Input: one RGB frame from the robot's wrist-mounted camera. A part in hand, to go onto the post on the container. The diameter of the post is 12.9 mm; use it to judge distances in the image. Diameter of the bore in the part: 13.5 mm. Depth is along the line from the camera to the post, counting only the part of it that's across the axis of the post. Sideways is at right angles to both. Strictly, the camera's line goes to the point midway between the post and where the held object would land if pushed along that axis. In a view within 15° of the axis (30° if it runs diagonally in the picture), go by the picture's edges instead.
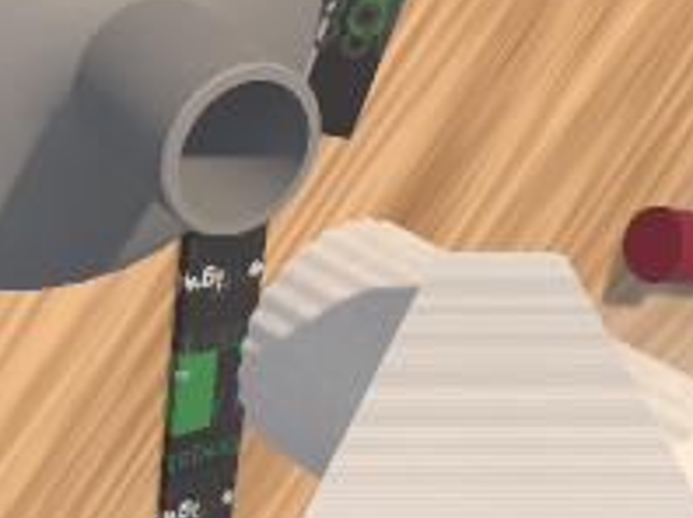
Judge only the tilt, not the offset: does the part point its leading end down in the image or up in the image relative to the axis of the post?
Down
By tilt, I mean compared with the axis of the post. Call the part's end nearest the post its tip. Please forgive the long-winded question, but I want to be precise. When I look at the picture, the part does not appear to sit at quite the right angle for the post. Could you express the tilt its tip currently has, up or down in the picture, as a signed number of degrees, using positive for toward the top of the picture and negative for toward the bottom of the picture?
-7.3°
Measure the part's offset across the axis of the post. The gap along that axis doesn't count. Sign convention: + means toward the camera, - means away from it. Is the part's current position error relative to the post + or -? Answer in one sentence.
The error is -.
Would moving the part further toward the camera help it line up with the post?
Yes
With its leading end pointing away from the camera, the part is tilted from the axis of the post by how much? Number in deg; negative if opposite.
-0.3
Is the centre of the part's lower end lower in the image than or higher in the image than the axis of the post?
Lower
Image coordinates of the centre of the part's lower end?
(336, 338)
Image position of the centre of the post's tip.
(245, 153)
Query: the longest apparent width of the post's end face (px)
189
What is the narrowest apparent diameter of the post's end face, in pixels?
141
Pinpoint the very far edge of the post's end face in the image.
(296, 197)
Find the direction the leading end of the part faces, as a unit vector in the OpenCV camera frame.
[-0.73, -0.44, 0.52]
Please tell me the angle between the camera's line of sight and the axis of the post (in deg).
43.7
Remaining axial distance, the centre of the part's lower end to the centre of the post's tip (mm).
7.7 mm
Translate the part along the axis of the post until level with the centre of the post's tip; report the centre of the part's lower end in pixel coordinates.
(274, 285)
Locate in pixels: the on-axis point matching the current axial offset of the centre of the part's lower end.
(313, 205)
